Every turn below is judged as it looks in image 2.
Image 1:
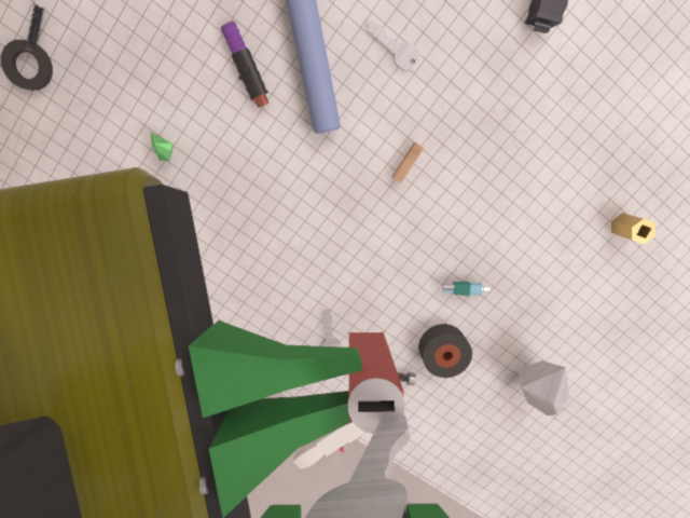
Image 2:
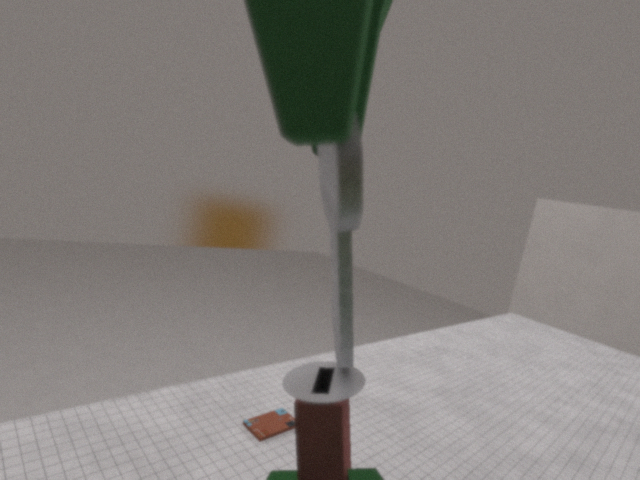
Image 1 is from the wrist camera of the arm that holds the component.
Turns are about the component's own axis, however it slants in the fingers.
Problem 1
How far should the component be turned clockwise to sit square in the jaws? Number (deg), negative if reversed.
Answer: 16.4
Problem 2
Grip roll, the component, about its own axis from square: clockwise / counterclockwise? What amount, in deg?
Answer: Counterclockwise, 16.4°
